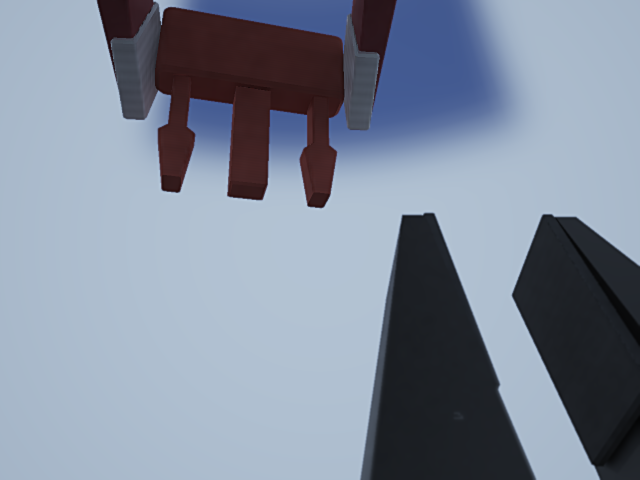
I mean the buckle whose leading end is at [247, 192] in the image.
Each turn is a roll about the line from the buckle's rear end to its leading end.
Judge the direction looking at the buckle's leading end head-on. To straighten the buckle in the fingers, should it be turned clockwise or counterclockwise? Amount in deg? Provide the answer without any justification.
Counterclockwise, 10 deg
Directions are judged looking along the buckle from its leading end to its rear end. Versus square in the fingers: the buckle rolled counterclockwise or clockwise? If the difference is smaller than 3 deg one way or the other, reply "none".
Clockwise
